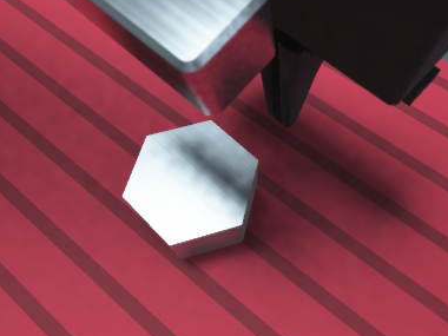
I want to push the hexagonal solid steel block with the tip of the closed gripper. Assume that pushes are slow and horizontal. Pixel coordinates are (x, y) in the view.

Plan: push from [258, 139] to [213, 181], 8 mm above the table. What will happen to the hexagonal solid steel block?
It slides along with almost no turn.
